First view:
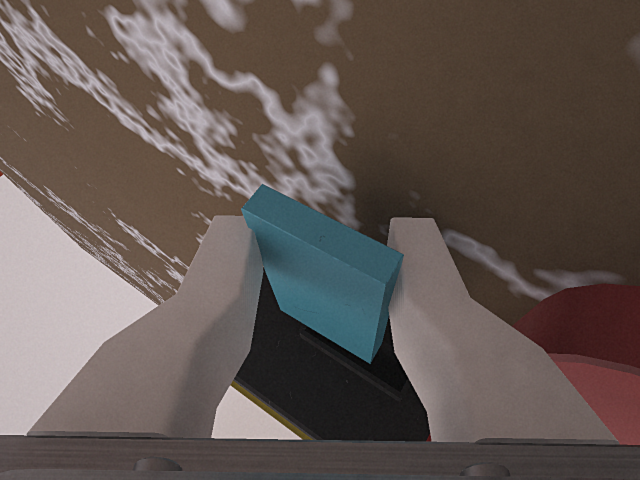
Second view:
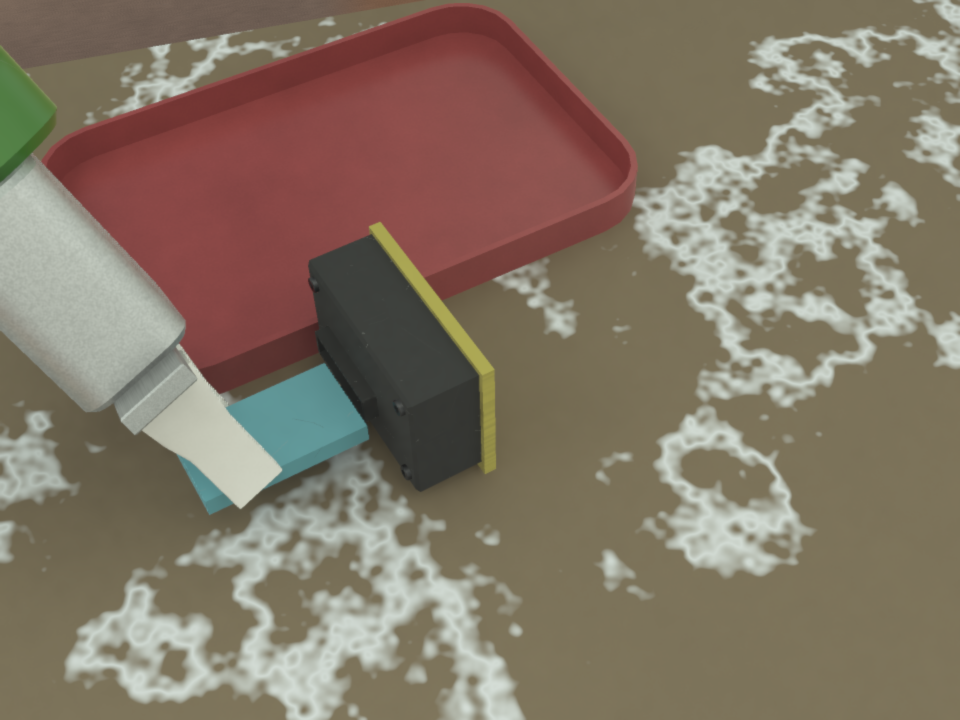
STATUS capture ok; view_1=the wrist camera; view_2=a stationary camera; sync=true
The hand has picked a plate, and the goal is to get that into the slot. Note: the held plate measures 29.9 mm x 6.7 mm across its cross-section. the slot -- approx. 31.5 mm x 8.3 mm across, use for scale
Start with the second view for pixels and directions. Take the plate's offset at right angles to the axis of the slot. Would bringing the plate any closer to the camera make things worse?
Yes

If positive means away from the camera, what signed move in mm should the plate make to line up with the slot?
+5.6 mm

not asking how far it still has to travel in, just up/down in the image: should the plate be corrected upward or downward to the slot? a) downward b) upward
b
